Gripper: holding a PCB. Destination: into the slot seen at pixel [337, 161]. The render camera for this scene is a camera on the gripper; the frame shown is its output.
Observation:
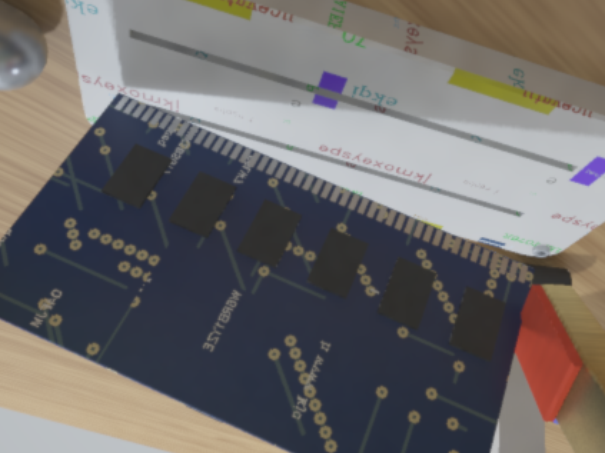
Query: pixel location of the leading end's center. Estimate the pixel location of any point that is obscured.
[321, 179]
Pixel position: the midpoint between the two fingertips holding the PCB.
[258, 297]
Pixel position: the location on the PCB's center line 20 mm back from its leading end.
[279, 262]
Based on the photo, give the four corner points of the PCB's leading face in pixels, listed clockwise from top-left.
[128, 96], [523, 263], [520, 266], [130, 100]
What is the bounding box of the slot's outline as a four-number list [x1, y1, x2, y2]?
[141, 101, 518, 215]
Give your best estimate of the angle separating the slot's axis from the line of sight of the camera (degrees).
55.0
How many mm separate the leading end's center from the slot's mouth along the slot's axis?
11.6 mm
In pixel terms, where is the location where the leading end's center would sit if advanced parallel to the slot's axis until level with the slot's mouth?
[330, 135]
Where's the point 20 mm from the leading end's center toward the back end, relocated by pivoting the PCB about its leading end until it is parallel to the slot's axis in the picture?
[302, 268]
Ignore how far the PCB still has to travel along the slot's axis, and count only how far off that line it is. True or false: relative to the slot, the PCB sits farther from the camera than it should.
False
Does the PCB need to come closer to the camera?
No.
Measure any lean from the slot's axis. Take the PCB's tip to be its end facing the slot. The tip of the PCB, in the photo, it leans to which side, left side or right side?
right
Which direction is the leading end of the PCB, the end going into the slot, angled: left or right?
right
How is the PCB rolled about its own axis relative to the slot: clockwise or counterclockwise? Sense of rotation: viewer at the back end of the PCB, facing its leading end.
counterclockwise
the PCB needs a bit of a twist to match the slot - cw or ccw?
cw
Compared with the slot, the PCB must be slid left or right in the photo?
Right
